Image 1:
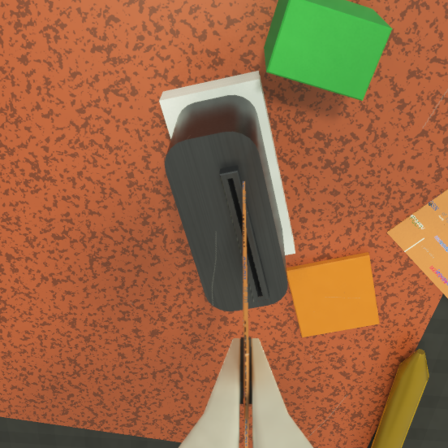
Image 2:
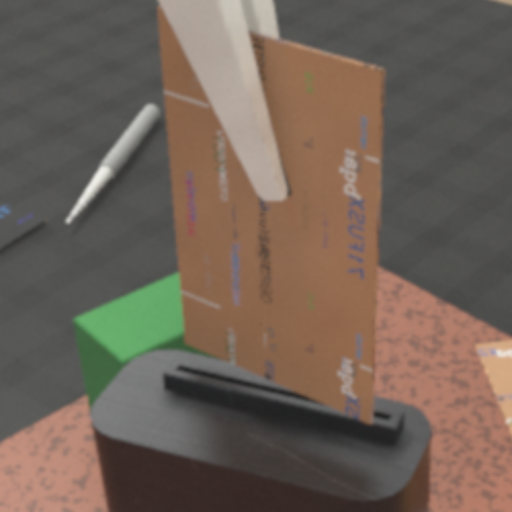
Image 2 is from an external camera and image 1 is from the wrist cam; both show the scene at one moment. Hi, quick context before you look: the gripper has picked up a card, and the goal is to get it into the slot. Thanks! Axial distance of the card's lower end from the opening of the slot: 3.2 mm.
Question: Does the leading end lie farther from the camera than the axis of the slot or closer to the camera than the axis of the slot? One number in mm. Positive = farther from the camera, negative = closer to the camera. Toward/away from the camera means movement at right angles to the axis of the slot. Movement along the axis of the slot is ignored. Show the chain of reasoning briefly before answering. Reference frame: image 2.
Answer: Image 2: leading end at (275, 381), slot at (280, 391)
Image 1: leading end at (243, 244), slot at (246, 241)
Let g be the gap along the axis, d the offset away from image 2's camera, and s the offset to the right in image 2
s ≈ -1.2 mm
In image 2 it looks 2.4 mm out along the axis: 0.78 g + 0.63 d = 2.4
In image 1 it looks 1.0 mm out along the axis: 0.53 g - 0.53 d + 0.66 s = 1.0
Solving: g = 3.2 mm, d = -0.2 mm
So: -0.2

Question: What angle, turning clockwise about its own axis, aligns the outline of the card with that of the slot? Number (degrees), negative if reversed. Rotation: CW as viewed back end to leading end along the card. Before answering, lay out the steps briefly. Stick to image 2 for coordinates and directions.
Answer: Across its leading end, its midline runs from (190, 344) to (366, 421)
Matched to the slot, that would run from (178, 357) to (377, 408)
So it's rolled about 12° clockwise
So: -12

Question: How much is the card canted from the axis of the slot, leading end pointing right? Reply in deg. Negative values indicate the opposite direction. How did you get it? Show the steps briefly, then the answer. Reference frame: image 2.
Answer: Leading end at (275, 381)
50 mm back along its center line: (269, 197)
If it were straight, that would be at (263, 197)
The difference has a component of 6.7 px right
At about 4.73 px/mm, that's 6.7 / 4.73 = 1.4 mm
Its back end leans asin(1.4 / 50) = 2° that way, so its leading end points left
So: -2

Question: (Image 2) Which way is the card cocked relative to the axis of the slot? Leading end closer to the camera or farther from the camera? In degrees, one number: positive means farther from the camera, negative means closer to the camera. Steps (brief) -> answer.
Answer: If it were straight, the card would be seen about 51° from end-on
It's seen about 51° from end-on
Its back end leans 51 - 51 = 0°
So: 0
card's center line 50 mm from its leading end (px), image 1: (245, 334)
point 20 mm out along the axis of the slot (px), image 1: (245, 271)
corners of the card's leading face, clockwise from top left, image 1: (242, 184), (245, 184), (245, 296), (242, 296)
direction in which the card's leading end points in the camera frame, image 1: [-0.01, -0.54, 0.84]
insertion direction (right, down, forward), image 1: [0.00, -0.52, 0.85]
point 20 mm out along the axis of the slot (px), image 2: (276, 323)
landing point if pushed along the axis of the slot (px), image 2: (275, 392)
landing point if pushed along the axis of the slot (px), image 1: (244, 239)
